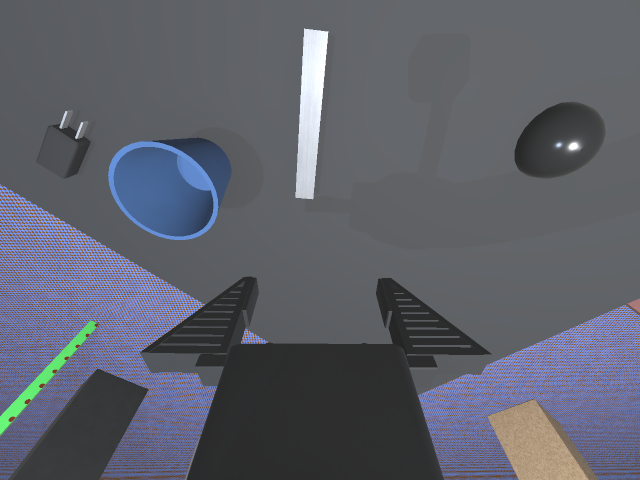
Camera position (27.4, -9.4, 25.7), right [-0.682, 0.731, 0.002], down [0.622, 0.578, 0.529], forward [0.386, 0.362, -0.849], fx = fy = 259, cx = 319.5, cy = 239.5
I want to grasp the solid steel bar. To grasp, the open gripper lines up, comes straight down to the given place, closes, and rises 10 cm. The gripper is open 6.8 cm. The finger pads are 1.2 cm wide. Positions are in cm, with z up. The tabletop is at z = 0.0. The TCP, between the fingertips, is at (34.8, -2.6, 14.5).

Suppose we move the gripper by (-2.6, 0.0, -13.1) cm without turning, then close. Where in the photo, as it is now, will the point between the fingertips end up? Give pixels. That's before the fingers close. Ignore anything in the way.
(337, 178)

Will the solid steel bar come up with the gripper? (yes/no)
no

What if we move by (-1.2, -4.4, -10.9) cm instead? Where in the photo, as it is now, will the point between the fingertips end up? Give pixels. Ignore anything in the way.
(290, 163)

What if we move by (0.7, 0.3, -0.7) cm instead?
(313, 287)
